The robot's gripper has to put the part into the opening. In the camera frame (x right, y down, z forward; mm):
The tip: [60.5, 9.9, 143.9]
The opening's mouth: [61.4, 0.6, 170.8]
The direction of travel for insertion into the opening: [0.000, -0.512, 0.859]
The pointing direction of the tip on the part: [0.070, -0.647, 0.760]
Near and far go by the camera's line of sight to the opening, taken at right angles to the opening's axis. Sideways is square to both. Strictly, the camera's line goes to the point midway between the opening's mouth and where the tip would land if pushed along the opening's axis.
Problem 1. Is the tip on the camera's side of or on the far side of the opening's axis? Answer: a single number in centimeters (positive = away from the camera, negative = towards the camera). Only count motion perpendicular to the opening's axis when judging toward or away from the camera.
-0.52
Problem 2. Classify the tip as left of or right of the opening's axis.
Right
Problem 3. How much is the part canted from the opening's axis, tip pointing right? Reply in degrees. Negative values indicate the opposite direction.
9
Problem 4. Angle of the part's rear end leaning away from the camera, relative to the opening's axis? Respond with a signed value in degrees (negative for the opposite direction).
6
